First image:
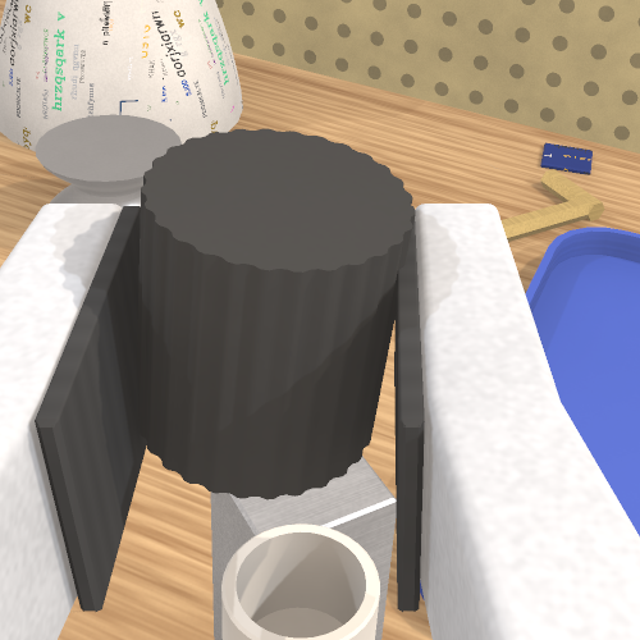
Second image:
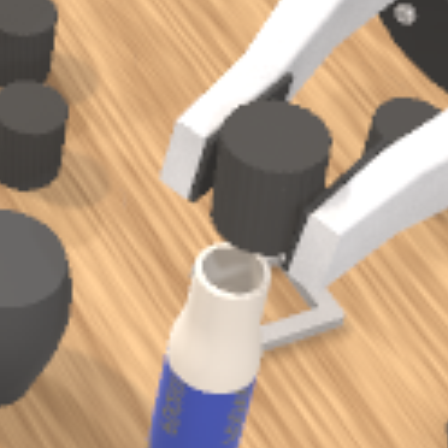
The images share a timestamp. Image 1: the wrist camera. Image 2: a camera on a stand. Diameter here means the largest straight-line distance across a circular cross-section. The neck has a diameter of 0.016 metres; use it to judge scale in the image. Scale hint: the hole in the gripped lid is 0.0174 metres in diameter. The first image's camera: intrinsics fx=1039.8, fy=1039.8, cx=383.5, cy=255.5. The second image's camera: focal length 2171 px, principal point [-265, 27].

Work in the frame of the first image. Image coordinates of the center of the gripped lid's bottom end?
[256, 410]

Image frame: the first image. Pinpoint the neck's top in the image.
[301, 582]

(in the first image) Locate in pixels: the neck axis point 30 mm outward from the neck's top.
[312, 350]

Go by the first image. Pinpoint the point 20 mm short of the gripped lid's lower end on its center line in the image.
[277, 225]

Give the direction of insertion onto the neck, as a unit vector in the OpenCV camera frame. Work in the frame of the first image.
[-0.07, 0.83, 0.55]

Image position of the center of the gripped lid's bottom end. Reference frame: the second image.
[263, 219]

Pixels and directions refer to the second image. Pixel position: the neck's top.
[233, 270]

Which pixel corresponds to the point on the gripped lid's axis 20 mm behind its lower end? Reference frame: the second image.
[274, 147]

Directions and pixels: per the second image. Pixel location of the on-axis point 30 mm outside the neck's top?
[256, 172]

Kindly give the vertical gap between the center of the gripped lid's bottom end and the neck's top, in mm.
21 mm

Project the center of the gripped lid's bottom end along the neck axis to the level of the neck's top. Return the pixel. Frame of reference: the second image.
[247, 286]

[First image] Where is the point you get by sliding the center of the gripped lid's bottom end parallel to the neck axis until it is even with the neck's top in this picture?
[255, 566]

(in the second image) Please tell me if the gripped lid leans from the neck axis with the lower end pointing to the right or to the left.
Right

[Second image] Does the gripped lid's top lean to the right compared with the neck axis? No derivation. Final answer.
No

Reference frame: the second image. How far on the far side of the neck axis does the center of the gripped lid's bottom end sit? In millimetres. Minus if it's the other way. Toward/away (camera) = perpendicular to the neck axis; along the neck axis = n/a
-4

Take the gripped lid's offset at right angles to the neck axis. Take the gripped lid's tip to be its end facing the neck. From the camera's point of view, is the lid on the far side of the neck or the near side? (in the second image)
The near side

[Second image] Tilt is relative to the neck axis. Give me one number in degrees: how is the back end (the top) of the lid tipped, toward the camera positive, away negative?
-2°

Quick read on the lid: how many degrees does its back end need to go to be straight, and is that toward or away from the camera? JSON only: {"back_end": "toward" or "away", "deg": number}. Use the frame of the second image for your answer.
{"back_end": "toward", "deg": 2}

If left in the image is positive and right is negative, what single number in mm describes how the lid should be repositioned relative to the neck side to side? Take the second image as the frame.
+4 mm

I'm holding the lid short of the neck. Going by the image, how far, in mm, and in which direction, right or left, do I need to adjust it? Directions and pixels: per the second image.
4 mm, left

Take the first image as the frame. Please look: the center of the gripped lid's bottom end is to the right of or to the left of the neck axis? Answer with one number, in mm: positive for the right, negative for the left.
-5

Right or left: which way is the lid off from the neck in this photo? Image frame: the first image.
It's off to the left.
